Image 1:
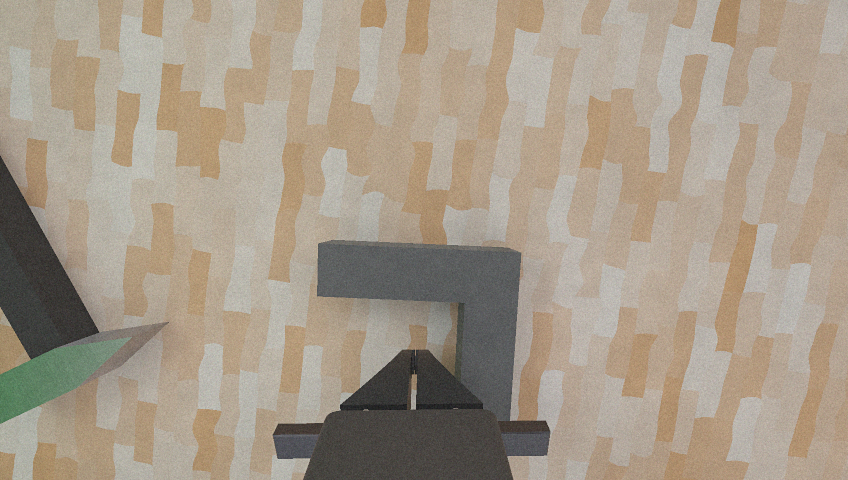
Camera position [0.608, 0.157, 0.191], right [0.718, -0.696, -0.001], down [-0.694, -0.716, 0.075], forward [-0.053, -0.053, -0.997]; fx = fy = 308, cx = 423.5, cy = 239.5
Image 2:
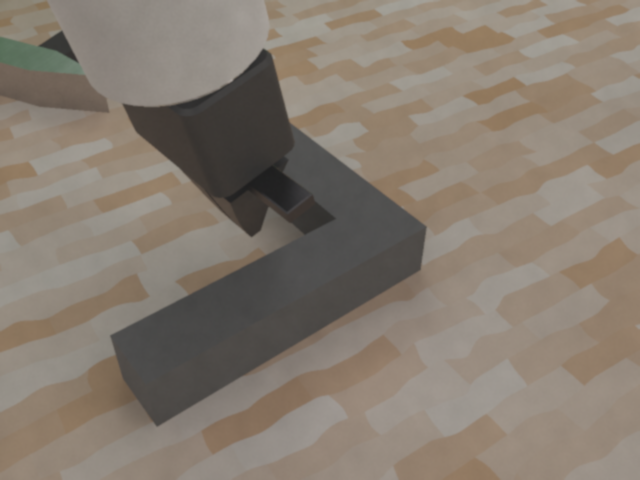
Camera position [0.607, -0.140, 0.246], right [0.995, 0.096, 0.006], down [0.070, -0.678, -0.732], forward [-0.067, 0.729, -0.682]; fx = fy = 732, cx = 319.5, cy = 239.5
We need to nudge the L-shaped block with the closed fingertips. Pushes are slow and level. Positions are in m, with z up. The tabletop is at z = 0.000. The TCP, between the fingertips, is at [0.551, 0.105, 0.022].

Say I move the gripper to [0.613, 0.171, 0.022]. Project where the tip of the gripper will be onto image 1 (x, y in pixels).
[413, 192]

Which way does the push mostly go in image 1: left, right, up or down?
up

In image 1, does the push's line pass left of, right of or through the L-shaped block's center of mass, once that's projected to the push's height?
Left of it

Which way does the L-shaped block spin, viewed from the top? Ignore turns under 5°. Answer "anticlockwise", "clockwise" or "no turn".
clockwise

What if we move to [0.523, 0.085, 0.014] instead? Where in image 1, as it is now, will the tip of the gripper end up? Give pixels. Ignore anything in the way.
[407, 401]

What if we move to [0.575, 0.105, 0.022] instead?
[445, 324]
